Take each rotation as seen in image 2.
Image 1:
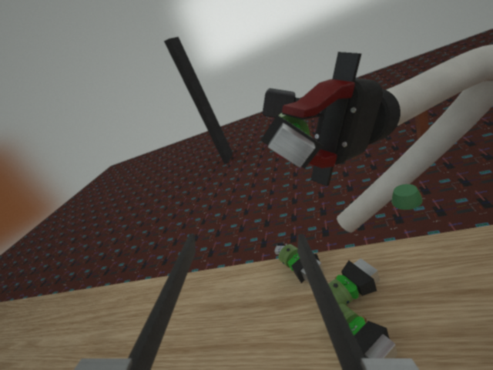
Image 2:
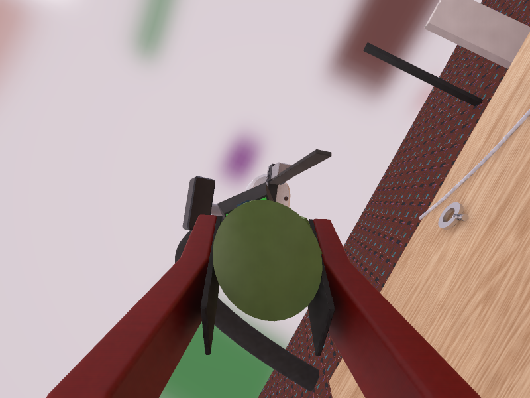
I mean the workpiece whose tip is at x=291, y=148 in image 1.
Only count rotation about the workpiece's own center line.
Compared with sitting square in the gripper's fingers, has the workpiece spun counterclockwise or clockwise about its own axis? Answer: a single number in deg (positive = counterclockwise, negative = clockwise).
26

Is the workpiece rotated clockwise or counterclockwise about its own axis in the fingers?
Counterclockwise

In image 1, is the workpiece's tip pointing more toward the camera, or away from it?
Toward
